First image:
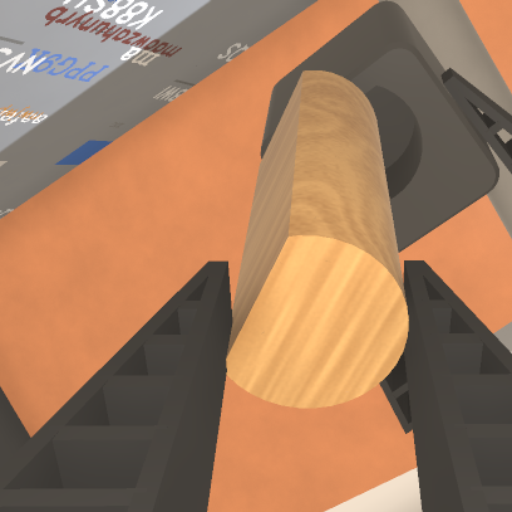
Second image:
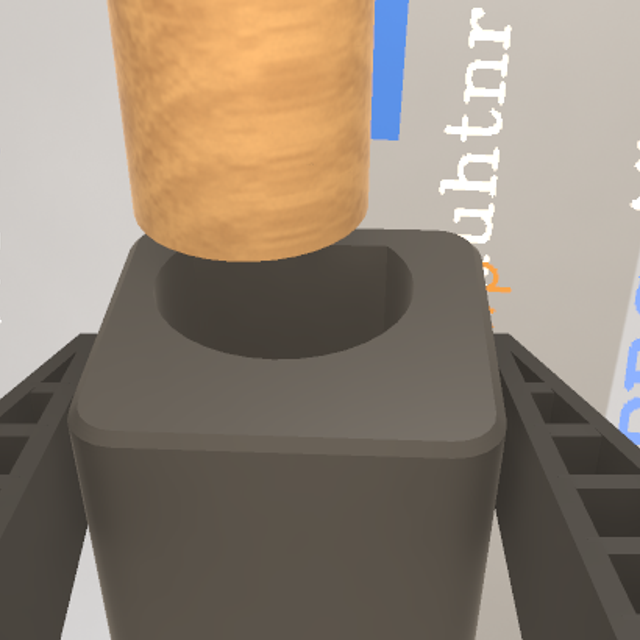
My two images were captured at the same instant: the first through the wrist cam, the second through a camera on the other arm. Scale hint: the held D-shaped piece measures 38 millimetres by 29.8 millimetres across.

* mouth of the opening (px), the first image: (357, 148)
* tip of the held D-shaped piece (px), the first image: (314, 134)
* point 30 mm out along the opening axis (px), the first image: (360, 186)
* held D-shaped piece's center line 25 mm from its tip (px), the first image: (312, 166)
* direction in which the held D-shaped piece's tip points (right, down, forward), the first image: [-0.01, -0.53, 0.85]
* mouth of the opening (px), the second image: (283, 282)
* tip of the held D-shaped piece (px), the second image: (251, 201)
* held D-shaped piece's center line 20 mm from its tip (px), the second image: (245, 81)
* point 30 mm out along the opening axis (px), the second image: (279, 96)
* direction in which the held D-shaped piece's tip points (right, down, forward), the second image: [0.01, 0.79, 0.62]
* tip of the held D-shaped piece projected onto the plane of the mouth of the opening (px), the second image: (253, 239)
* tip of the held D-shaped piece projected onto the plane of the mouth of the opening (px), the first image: (314, 127)

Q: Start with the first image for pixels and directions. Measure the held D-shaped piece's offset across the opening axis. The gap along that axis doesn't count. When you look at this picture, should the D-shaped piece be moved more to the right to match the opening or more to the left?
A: right

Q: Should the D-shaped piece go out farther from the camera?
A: Yes

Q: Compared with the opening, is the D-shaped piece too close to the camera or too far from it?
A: Too close

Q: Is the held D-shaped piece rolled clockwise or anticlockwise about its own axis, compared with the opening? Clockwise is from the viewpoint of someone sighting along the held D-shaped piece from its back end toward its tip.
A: anticlockwise

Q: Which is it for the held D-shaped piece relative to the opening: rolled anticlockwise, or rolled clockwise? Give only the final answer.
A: anticlockwise

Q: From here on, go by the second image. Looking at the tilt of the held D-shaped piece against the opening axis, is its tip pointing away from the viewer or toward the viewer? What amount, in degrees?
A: 0 degrees
